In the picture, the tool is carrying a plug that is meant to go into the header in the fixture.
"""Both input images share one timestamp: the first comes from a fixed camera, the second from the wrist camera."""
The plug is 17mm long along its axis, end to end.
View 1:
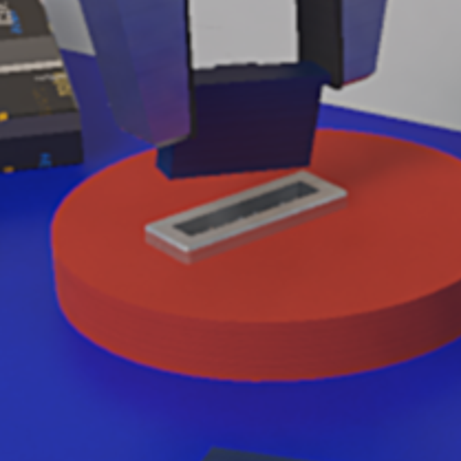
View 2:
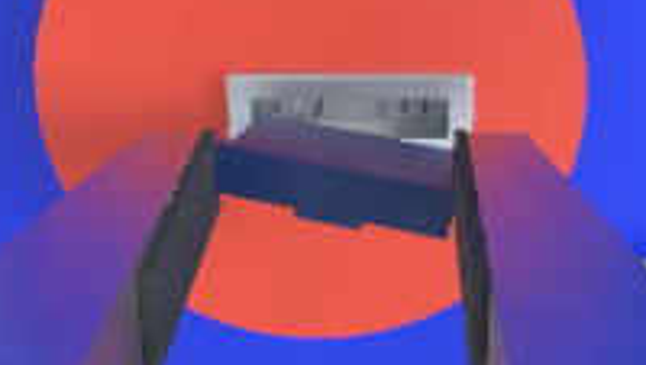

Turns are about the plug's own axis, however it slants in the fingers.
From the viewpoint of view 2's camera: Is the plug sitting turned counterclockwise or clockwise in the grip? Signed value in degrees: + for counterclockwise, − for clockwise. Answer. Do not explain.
-9
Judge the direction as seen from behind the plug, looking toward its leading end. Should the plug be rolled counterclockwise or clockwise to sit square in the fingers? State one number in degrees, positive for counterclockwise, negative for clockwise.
9
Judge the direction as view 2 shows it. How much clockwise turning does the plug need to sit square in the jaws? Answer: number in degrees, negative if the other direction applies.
-9
